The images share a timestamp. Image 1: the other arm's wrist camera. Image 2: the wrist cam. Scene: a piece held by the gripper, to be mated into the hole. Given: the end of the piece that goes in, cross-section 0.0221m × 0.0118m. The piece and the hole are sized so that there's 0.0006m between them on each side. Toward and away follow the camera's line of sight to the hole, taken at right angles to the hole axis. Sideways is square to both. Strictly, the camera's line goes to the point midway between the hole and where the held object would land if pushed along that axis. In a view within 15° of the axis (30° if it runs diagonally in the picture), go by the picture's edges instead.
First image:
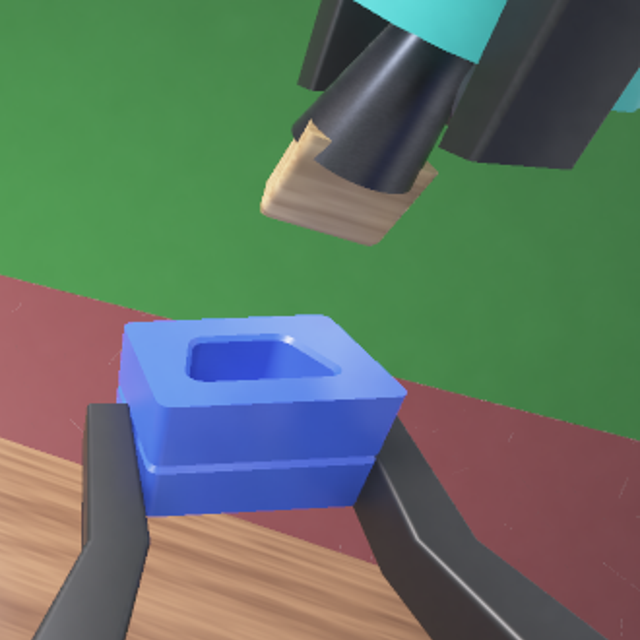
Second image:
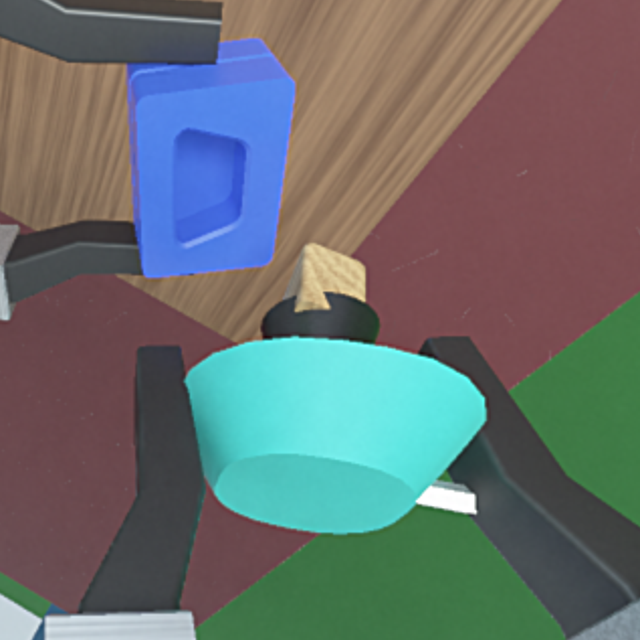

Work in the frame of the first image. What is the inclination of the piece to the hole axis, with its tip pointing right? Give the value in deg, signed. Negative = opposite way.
-20
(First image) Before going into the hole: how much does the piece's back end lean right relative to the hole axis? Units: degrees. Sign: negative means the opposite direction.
20
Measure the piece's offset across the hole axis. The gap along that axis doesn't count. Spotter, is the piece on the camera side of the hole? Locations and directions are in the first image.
No
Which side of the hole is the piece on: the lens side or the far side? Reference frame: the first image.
the far side
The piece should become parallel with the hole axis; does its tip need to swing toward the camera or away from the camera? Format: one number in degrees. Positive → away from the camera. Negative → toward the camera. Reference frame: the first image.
-8
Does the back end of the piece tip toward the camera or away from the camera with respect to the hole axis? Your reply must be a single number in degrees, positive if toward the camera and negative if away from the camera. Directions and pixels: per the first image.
8
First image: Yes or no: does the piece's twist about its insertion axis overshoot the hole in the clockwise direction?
Yes
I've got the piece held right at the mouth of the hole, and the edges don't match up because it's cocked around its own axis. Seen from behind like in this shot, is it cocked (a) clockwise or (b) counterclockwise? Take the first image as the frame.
a
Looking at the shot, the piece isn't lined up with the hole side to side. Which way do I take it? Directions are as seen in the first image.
Left
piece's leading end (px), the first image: [311, 212]
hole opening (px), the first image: [252, 355]
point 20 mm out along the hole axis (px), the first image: [285, 232]
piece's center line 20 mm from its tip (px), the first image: [399, 89]
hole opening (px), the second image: [210, 189]
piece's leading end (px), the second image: [320, 285]
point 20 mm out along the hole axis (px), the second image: [231, 245]
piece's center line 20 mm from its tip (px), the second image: [315, 375]
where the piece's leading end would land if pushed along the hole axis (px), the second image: [295, 237]
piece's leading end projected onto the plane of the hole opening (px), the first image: [284, 305]
